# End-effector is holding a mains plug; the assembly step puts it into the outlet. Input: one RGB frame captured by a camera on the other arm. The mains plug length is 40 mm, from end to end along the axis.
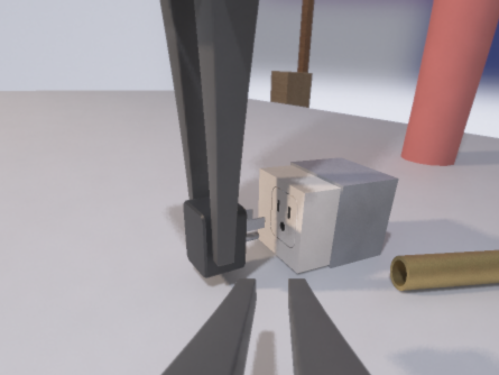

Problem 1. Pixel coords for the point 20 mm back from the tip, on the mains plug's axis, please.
(227, 232)

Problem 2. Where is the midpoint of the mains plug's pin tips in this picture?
(258, 225)

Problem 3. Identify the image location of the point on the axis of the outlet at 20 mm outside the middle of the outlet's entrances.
(253, 222)

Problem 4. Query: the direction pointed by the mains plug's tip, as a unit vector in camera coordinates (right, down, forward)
[0.81, -0.26, 0.52]

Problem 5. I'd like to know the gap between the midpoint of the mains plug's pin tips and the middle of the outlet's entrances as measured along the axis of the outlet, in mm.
15

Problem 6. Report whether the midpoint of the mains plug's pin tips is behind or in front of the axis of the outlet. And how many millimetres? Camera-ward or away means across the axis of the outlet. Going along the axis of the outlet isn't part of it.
4 mm behind

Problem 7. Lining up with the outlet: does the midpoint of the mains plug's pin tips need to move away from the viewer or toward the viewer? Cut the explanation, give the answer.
Toward

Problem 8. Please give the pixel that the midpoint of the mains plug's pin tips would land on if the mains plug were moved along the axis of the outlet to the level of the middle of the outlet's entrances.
(280, 221)

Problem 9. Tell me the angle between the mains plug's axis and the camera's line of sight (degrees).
60

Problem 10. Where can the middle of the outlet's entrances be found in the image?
(283, 217)

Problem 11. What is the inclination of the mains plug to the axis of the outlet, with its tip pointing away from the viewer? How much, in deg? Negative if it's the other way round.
5

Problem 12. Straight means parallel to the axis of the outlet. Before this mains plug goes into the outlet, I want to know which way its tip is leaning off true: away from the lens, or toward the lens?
Away from the lens

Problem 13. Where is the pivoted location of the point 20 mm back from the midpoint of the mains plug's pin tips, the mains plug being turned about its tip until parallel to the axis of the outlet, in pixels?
(226, 231)

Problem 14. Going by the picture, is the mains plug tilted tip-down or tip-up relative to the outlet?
tip-up
